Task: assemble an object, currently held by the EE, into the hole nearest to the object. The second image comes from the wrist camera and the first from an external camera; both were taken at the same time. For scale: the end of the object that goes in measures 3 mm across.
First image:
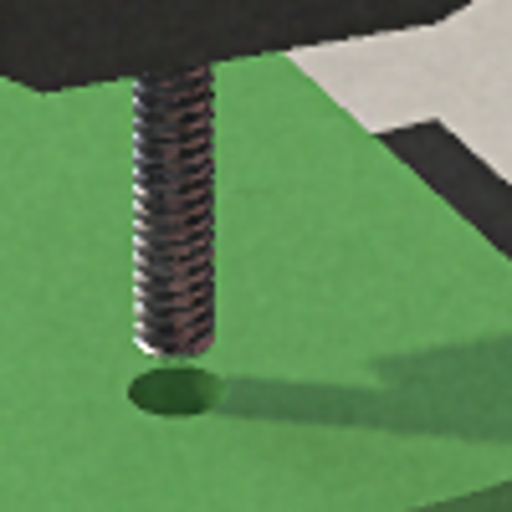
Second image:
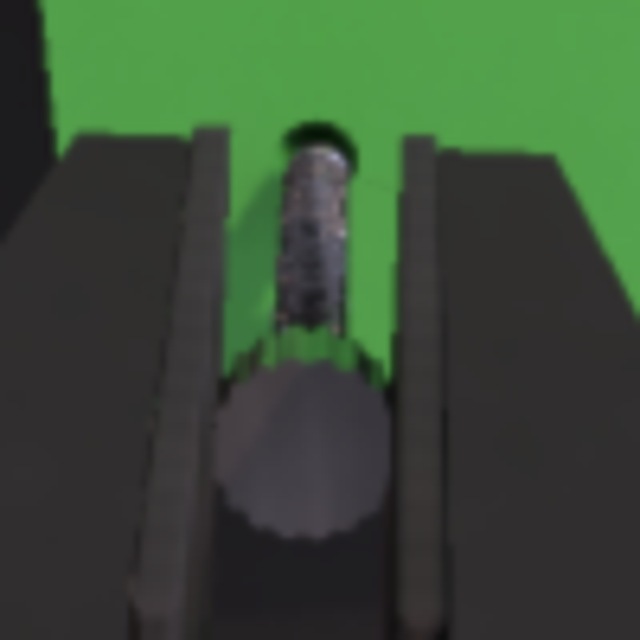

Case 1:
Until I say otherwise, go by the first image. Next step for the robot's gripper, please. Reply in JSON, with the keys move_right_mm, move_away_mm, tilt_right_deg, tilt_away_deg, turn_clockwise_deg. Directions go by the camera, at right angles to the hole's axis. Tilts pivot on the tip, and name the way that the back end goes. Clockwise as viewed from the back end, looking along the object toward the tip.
{"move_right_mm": 0.1, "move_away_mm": 0.0, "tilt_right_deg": 0, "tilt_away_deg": 0, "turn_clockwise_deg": 0}
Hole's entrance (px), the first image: [177, 391]
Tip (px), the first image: [175, 342]
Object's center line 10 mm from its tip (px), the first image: [173, 92]
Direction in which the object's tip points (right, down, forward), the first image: [0.04, 0.76, 0.64]
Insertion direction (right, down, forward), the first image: [0.04, 0.76, 0.65]
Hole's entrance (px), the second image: [316, 159]
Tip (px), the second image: [315, 178]
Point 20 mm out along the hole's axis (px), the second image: [304, 387]
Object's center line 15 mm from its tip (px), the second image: [309, 347]
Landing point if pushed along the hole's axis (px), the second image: [316, 157]
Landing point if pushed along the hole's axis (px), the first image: [175, 392]
